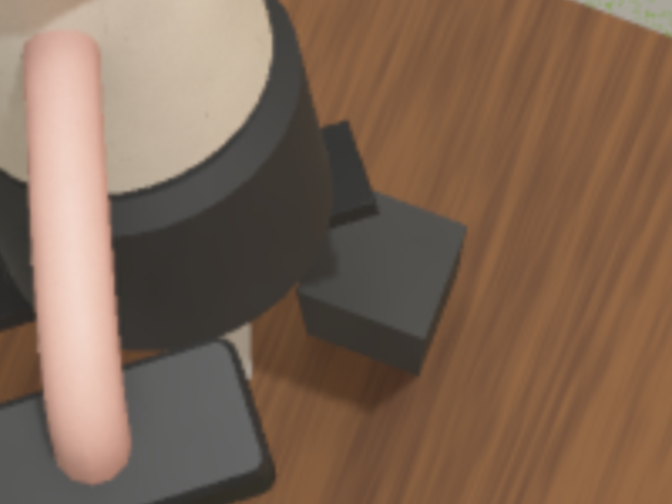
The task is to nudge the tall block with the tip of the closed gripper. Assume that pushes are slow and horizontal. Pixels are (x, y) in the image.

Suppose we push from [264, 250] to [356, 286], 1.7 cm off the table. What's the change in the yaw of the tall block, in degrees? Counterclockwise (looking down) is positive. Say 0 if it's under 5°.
0

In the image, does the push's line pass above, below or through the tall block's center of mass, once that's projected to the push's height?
Through it

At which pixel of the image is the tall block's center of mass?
[381, 283]
